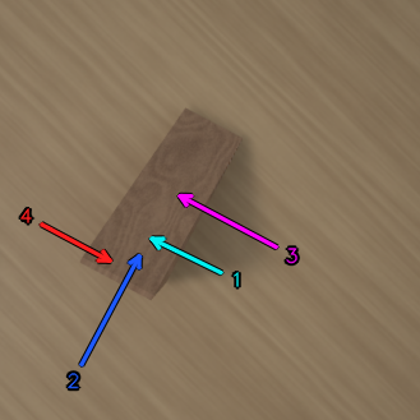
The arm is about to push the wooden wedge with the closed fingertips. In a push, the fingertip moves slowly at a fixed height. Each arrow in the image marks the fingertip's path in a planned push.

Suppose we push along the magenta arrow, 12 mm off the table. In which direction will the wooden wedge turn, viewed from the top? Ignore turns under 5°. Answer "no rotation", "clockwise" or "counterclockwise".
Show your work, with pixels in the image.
The push goes from (276, 247) to (180, 195).
In the image, it goes mostly left.
The center of mass is at (160, 216).
The push's line passes above the center of mass.
Pushing left, above the center of mass, turns it counterclockwise.
Answer: counterclockwise
